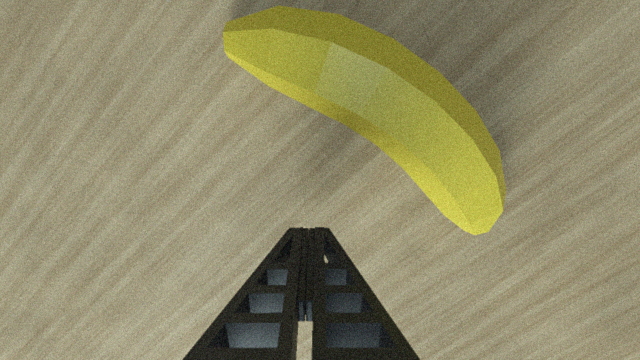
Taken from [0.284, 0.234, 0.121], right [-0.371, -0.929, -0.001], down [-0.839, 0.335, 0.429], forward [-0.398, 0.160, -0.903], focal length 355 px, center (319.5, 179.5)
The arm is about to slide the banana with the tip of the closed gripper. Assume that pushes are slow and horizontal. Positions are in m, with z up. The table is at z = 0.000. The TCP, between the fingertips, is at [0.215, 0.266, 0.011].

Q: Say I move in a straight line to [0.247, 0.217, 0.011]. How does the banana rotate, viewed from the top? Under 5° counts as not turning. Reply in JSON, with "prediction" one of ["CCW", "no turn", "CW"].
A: {"prediction": "CCW"}
